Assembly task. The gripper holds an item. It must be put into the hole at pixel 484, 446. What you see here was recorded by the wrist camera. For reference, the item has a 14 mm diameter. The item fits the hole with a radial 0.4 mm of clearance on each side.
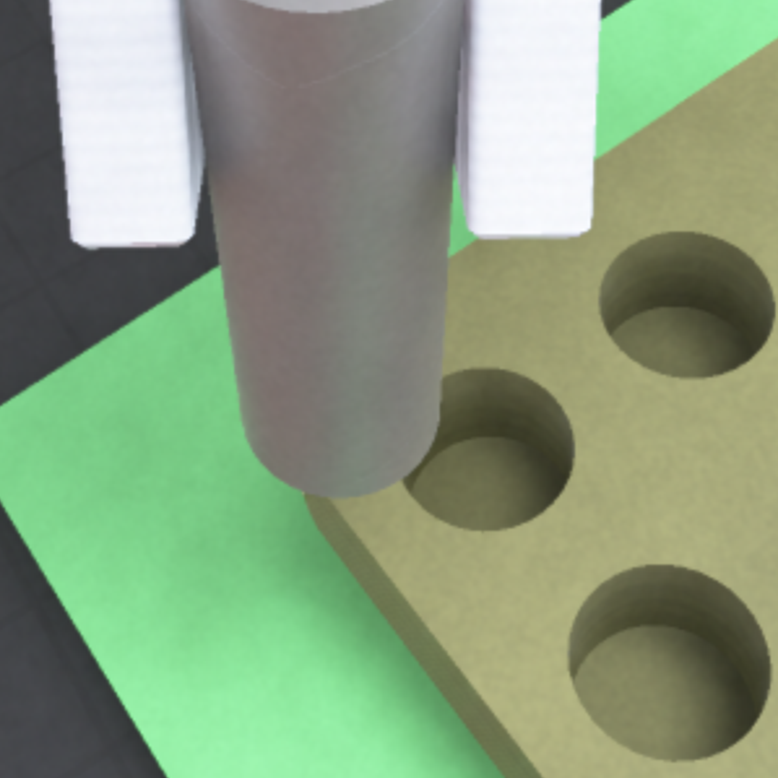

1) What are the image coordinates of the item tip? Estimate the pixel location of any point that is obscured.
(340,417)

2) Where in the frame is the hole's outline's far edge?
(468,369)

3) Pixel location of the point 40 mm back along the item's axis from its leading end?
(325,42)

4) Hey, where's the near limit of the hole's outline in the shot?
(500,530)

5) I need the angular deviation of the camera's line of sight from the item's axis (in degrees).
29 deg

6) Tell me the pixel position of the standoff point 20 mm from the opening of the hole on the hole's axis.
(471,322)

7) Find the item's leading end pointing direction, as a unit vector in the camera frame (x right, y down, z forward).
[0.04, 0.64, 0.77]

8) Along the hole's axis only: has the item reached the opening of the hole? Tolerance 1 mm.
No

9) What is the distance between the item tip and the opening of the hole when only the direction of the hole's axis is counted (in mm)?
20 mm

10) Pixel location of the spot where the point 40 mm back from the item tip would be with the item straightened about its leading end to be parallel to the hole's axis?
(249,53)

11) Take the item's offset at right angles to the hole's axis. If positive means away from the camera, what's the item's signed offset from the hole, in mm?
-6 mm

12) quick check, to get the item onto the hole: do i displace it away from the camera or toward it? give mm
away from the camera, 6 mm

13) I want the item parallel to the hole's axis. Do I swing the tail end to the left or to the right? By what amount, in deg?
Left, 6 deg

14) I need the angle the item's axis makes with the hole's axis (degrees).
6 deg
